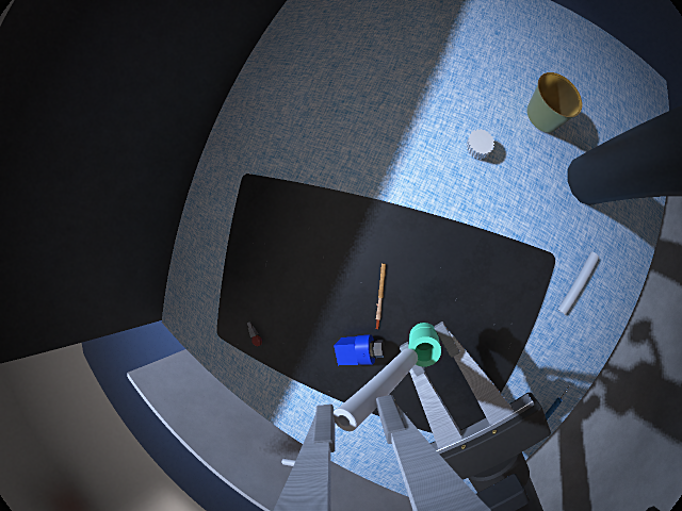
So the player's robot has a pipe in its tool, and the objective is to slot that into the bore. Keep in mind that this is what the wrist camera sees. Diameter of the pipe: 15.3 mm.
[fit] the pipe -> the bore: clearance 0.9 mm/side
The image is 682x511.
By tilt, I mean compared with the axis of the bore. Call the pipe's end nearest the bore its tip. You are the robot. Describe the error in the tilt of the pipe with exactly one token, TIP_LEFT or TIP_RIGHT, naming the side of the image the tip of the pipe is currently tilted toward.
TIP_RIGHT

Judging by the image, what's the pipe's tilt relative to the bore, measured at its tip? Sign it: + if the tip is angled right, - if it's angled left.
19.4°

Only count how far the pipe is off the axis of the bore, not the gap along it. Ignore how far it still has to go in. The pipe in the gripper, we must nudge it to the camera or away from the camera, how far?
To the camera, 2.9 mm.

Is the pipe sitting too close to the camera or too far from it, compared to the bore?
Too far

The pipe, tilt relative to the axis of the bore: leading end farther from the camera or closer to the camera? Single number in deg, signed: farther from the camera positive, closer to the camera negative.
-0.3

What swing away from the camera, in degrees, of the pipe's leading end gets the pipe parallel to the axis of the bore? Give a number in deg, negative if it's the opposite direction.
0.3
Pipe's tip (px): x=409, y=357
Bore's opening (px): x=424, y=352
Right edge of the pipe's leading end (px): x=417, y=358
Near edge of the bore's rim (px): x=424, y=342
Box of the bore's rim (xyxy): [414, 342, 435, 361]
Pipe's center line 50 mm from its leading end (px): x=380, y=386
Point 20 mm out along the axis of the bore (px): x=425, y=362
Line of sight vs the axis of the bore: 23.5°
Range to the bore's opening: 21.7 cm
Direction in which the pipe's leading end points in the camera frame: [0.58, -0.06, 0.81]
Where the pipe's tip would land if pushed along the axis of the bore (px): x=409, y=355
